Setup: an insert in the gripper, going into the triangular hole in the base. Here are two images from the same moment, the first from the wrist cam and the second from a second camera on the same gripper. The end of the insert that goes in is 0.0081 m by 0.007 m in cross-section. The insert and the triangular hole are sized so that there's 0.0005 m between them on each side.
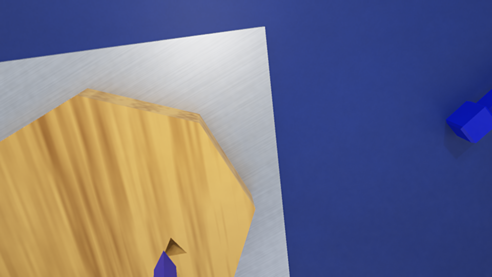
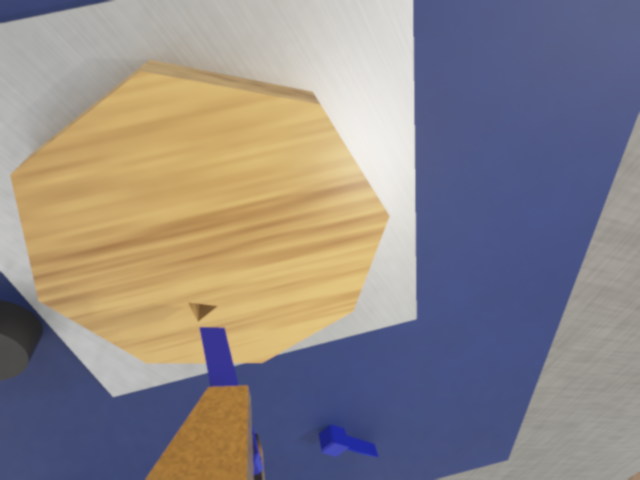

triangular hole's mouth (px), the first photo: x=173, y=249
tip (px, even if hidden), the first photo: x=164, y=261
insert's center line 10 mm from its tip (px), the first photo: x=164, y=275
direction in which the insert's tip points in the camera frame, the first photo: [-0.23, -0.15, 0.96]
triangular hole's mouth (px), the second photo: x=201, y=310
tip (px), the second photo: x=209, y=330
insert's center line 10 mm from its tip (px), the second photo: x=215, y=357
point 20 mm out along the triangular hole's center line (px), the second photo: x=197, y=358
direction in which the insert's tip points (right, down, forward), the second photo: [-0.36, -0.64, 0.68]
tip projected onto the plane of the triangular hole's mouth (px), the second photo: x=211, y=303
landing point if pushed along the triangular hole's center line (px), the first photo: x=167, y=242
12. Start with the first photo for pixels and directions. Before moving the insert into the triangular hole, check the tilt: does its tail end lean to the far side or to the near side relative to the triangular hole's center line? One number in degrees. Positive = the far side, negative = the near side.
-11
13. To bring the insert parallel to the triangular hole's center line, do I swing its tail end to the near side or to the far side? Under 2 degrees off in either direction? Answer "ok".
far side
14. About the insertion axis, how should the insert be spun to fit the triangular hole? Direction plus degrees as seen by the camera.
CCW 6°
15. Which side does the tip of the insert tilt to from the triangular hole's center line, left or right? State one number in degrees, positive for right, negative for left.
-5
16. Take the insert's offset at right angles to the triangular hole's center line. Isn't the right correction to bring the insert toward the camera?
No
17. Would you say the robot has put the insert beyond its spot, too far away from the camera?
No
